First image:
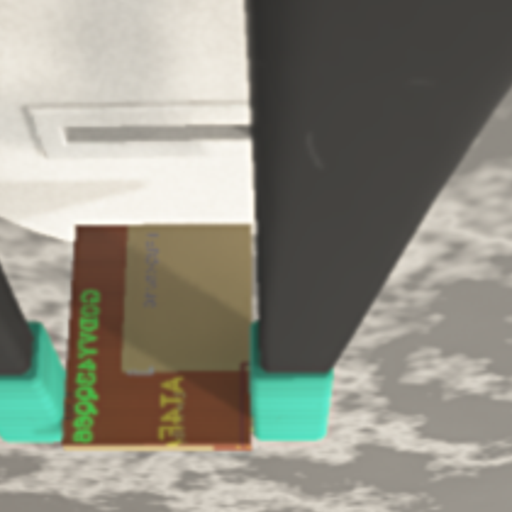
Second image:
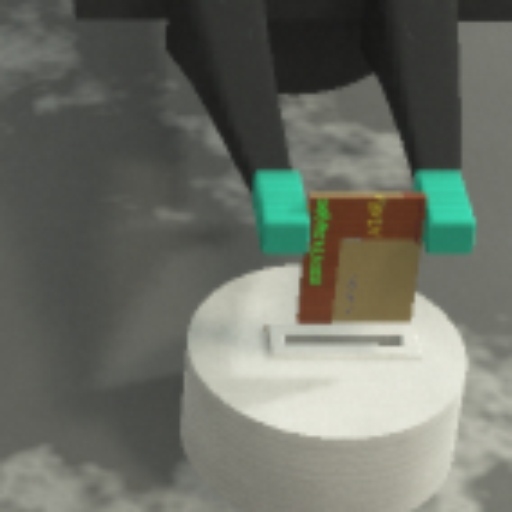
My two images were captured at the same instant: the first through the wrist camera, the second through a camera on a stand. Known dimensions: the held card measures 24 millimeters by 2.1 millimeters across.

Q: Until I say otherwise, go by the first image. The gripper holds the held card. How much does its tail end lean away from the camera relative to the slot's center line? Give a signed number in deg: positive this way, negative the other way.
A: -1

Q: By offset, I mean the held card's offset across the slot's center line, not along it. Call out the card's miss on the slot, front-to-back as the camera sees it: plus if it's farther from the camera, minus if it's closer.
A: +6.3 mm

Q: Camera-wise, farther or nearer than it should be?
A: Farther

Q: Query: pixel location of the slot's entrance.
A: [158, 135]

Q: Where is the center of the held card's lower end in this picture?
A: [164, 226]

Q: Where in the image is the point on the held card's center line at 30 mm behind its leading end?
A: [157, 433]

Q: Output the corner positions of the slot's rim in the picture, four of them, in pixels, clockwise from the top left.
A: [60, 128], [254, 125], [254, 141], [66, 145]

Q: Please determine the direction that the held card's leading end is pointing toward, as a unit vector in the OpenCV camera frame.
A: [0.01, -0.96, 0.29]

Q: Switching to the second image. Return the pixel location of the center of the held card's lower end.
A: [353, 321]

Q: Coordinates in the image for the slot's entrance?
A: [343, 339]

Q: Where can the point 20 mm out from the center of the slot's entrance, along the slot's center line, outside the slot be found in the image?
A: [353, 264]

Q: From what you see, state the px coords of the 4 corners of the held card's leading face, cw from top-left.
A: [296, 318], [409, 317], [411, 324], [297, 324]

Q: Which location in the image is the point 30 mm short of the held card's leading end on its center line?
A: [367, 203]

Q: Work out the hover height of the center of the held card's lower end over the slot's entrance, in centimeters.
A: 0.98 cm

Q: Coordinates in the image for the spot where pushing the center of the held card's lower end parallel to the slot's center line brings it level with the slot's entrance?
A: [348, 357]

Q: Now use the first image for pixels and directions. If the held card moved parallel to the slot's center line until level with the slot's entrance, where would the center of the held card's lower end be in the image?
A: [165, 164]
